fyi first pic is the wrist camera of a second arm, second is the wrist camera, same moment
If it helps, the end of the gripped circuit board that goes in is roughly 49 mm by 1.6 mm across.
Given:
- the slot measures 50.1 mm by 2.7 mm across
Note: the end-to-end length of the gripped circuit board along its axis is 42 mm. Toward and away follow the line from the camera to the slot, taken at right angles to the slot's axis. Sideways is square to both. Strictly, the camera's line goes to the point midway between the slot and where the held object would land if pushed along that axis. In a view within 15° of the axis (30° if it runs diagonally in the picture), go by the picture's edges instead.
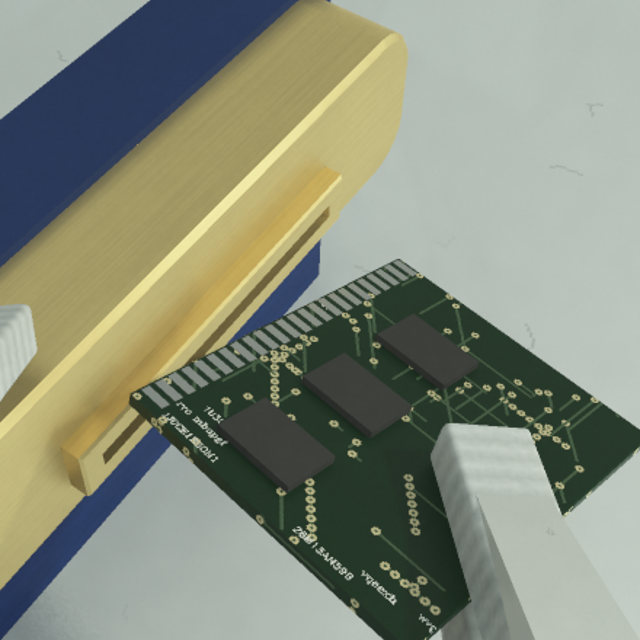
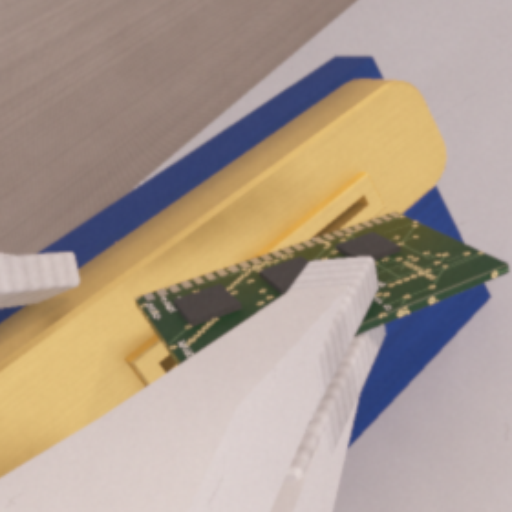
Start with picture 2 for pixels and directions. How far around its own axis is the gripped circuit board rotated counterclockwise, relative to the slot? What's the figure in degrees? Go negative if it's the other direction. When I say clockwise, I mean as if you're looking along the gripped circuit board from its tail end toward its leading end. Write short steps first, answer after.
Across its leading end, its midline runs from [138, 300] to [392, 215]
Matched to the slot, that would run from [155, 338] to [381, 181]
So it's rolled about 19° clockwise
Final answer: -19
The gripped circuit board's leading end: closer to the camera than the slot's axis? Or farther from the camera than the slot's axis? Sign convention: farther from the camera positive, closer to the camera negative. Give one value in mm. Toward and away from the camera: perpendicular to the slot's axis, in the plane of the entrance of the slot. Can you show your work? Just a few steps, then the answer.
Picture 2: leading end at [276, 254], slot at [274, 276]
Picture 1: leading end at [277, 322], slot at [226, 324]
Let g be the gap along the axis, d the offset away from picture 2's camera, and s the offset downward in picture 2
s ≈ -4.0 mm
In picture 2 it looks -1.1 mm out along the axis: 0.52 g + 0.85 d + 0.02 s = -1.1
In picture 1 it looks 5.5 mm out along the axis: 0.93 g + 0.37 d + 0.03 s = 5.5
Solving: g = 8.6 mm, d = -6.5 mm
Final answer: -6.5
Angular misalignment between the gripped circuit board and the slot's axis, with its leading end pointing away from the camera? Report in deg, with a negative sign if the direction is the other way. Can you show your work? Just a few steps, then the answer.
If it were straight, the gripped circuit board would be seen about 31° from end-on
It's seen about 24° from end-on
Its tail end leans 31 - 24 = 7° closer to the camera, so its leading end points farther from the camera
Final answer: 7
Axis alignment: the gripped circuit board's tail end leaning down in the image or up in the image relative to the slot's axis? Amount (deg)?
7 degrees down
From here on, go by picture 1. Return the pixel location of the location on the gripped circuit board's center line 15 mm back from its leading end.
[364, 390]
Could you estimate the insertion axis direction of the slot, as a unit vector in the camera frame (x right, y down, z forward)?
[-0.83, -0.44, 0.35]
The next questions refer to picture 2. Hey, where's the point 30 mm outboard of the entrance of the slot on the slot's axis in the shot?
[361, 307]
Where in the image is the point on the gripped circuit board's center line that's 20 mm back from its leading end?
[317, 283]
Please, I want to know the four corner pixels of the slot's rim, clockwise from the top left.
[158, 363], [364, 194], [369, 204], [166, 373]
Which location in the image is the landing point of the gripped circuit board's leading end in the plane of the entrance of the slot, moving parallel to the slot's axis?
[254, 247]
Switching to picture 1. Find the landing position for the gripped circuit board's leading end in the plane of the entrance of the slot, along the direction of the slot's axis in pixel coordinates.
[223, 291]
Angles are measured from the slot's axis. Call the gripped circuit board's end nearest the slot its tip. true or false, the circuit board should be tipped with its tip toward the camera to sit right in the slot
true
